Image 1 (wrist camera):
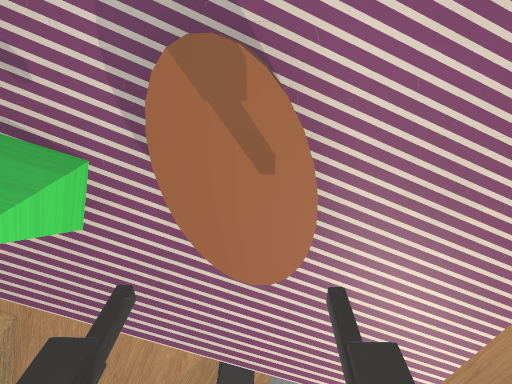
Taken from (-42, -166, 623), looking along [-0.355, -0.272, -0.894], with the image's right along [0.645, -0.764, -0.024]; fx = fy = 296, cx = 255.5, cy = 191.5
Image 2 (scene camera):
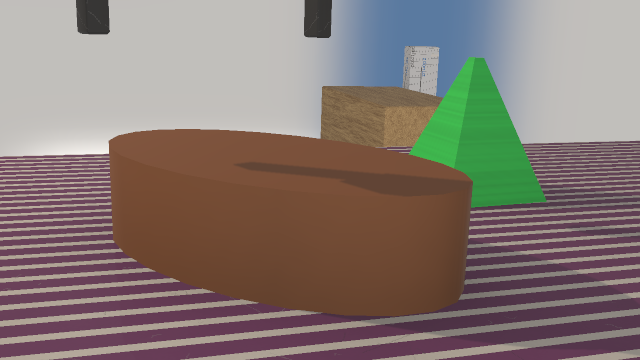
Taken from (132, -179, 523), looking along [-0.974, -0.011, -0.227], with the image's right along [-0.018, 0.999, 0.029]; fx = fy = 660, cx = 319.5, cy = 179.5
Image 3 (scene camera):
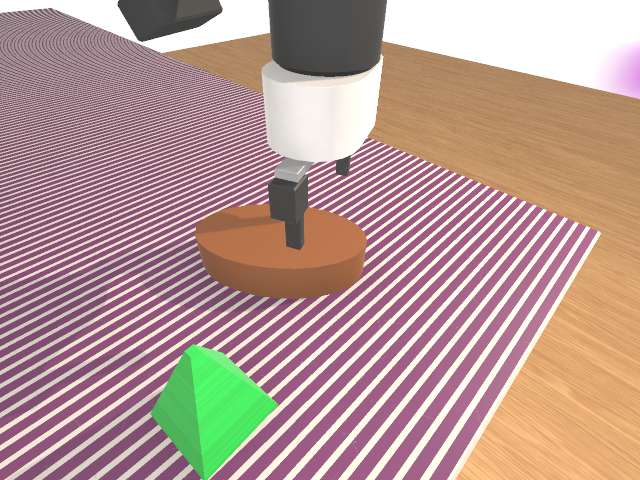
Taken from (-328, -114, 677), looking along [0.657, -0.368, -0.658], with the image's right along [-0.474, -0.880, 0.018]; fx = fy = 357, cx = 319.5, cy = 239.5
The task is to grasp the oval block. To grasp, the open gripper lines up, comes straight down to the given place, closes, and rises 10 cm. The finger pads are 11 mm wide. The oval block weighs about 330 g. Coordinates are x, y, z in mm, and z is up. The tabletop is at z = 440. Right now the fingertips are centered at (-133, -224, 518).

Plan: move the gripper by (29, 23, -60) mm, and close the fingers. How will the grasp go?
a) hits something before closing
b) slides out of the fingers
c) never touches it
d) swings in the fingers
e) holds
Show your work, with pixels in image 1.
Open fingertips: (164, 172) and (316, 173)
Their height above the table: 18 mm
Way in: clear.
The fingers overlap it by 19 mm from their tips.
Width at the pads: 88 mm
Once gripped, the pads press on it about 10° from head-on.
Weight: about 330 g
Center of mass: (239, 171), 1 mm horizontally from the middle of where it's gripped
The pads can hold that.
Answer: e

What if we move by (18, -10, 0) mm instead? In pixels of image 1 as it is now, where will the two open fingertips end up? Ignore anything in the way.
(173, 281) and (370, 283)

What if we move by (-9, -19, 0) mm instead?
(158, 319) and (339, 321)

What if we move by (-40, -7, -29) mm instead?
(130, 297) and (277, 299)

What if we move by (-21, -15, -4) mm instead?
(143, 321) and (315, 324)

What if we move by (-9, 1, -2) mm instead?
(126, 296) and (311, 298)

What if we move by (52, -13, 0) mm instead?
(221, 240) and (436, 241)

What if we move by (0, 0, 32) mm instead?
(103, 352) and (342, 356)

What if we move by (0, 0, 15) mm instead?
(121, 318) and (333, 321)
